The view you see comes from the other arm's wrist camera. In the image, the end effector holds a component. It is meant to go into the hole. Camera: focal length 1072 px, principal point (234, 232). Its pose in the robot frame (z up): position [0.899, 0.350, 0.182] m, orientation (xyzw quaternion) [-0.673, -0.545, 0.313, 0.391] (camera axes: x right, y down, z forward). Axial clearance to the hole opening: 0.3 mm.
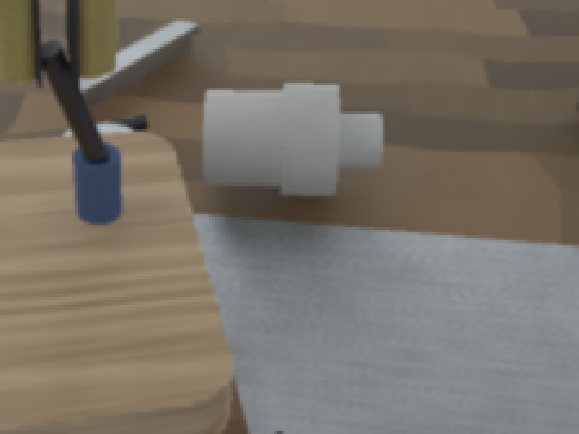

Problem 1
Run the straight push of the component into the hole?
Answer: No. Swing the component's tail end 16.6° right and 3.6° away from the camera, pivoting on its tip. Shift the component 1 mm away from the camera. Then slide it straight in.
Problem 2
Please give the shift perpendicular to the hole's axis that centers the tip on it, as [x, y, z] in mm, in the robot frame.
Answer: [-1.4, 0.0, 0.3]
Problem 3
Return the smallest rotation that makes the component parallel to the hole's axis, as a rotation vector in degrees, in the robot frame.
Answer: [-16, -2, 3]
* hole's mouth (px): (96, 155)
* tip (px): (97, 158)
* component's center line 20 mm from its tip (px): (65, 88)
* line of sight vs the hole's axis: 52.8°
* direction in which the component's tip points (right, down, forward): [0.23, 0.66, 0.71]
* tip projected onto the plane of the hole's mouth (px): (97, 159)
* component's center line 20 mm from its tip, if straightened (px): (93, 80)
